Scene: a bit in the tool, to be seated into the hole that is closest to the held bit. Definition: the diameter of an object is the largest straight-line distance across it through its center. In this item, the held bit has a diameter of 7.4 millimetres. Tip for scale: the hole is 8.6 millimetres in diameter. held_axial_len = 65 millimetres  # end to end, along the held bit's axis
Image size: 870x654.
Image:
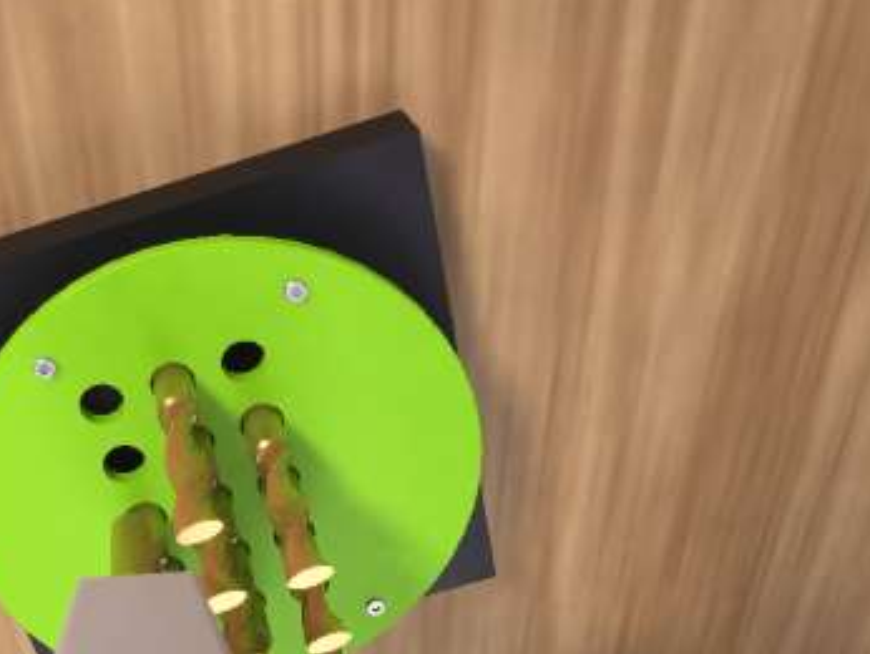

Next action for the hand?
Tilt the bit's rear end 13° away from the camera, pivoting on its leading end. Then slide it straight in.
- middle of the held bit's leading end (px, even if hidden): [131, 530]
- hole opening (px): [124, 464]
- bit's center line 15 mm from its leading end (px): [132, 564]
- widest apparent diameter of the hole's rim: 44 px
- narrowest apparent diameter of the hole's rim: 37 px
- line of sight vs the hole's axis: 31°
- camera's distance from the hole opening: 21.1 cm
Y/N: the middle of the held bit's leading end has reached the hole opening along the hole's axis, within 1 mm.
no
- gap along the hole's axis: 22.8 mm
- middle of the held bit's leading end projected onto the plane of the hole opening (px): [125, 464]
